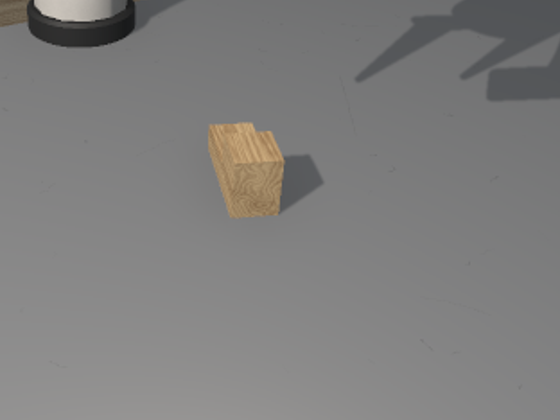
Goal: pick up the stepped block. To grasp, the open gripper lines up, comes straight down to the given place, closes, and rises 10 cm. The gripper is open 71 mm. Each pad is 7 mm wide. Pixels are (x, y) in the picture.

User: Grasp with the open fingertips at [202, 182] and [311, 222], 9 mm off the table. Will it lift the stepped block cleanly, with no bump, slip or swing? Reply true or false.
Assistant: false
